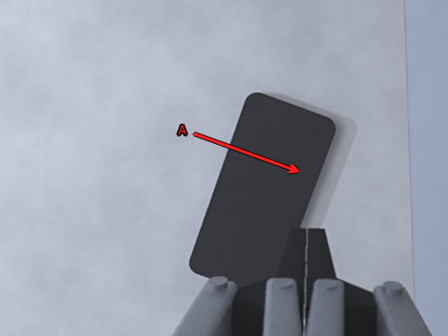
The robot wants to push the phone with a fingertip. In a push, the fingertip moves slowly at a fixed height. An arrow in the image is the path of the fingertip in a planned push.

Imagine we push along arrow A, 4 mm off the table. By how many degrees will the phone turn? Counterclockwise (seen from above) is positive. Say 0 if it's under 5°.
-37
